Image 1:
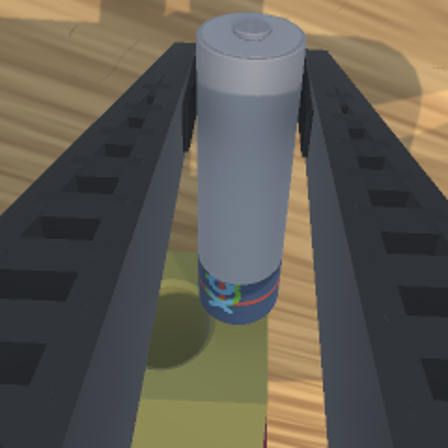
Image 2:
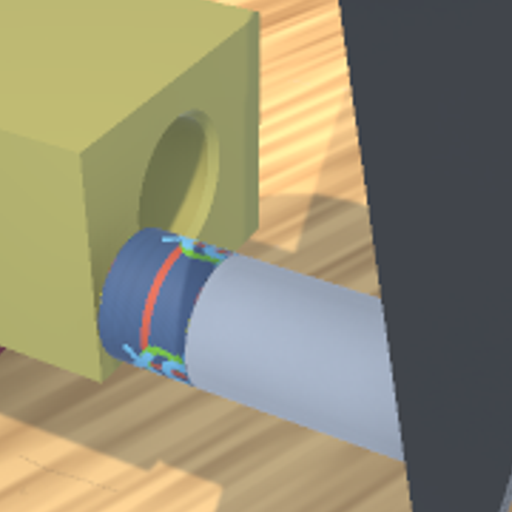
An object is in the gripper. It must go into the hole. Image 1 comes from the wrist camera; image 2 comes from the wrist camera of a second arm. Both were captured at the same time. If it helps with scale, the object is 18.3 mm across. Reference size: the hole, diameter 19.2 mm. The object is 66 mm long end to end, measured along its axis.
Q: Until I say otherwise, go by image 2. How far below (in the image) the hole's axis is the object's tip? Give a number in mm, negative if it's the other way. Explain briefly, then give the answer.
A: Tip at x=134, y=293, hole at x=180, y=188
Gap along the axis ≈ 1.7 mm
Pushed straight in, it lands at x=123, y=289
Its miss has a component of 113.7 px down in the image
Scale that way ≈ 7.43 px/mm
Offset = 113.7 / 7.43 = 15.3 mm
Final answer: 15.3
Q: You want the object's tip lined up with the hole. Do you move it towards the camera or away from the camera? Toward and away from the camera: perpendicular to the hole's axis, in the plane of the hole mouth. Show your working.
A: Image 2: tip at x=134, y=293, hole at x=180, y=188
Image 1: tip at x=238, y=289, hole at x=166, y=320
Let g be the gap along the axis, d the offset away from image 2's camera, and s the offset downward in image 2
s ≈ 15.3 mm
In image 2 it looks -2.2 mm out along the axis: 0.89 g + 0.46 d - 0.02 s = -2.2
In image 1 it looks 16.6 mm across the axis (right is positive): -0.64 d + 0.77 s = 16.6
Solving: g = 1.8 mm, d = -7.5 mm
Final answer: away
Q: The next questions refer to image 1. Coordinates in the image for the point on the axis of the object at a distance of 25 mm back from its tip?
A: x=242, y=209
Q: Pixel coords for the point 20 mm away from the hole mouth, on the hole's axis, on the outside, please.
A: x=162, y=258
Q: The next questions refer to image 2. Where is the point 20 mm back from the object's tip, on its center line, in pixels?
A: x=264, y=337
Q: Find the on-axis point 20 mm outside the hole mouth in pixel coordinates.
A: x=309, y=227
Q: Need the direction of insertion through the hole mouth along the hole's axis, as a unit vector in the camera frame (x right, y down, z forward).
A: [-0.88, -0.34, 0.34]
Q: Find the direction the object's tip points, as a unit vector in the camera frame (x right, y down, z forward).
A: [-0.88, -0.34, 0.34]
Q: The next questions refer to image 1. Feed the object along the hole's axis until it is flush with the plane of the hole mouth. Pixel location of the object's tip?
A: x=238, y=293
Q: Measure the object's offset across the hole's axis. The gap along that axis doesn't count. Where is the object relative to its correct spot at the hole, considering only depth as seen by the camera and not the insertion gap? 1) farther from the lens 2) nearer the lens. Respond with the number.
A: 1
